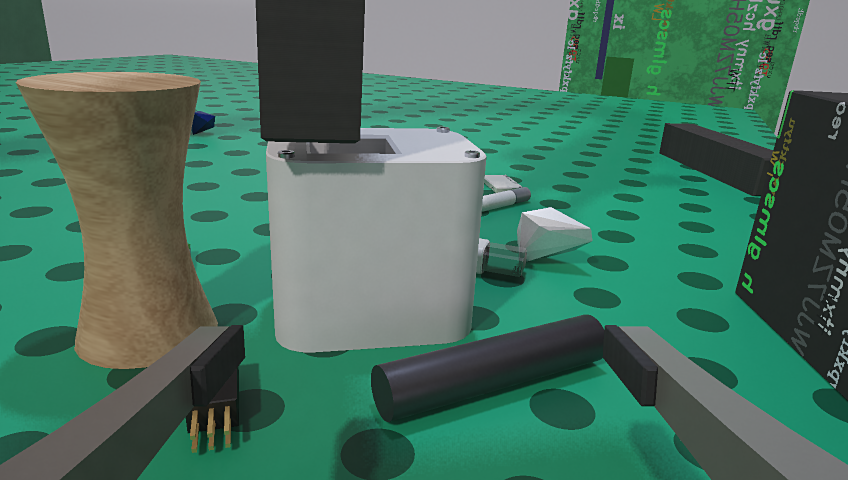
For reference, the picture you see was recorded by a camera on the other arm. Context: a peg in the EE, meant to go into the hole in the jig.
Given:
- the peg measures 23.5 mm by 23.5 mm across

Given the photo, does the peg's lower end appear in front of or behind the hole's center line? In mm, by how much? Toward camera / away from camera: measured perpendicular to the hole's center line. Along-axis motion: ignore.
18 mm in front

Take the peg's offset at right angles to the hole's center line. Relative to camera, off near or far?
Near

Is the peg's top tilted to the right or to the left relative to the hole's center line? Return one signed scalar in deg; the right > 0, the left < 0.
1

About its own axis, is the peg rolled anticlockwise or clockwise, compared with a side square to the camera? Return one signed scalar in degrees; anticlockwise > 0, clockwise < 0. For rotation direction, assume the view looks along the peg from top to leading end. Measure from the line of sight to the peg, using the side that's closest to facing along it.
1

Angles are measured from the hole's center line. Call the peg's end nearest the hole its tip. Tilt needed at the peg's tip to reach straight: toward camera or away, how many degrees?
Toward, 4°

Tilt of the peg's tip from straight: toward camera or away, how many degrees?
Away, 4°
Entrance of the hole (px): [351, 143]
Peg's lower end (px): [310, 131]
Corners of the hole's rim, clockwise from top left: [308, 134], [385, 135], [398, 152], [310, 152]
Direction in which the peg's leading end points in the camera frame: [-0.08, 0.90, 0.42]
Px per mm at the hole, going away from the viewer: 0.7
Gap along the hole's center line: 7 mm
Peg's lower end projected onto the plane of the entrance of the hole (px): [310, 157]
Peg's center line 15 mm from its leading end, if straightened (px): [308, 71]
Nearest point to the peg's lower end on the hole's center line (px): [351, 119]
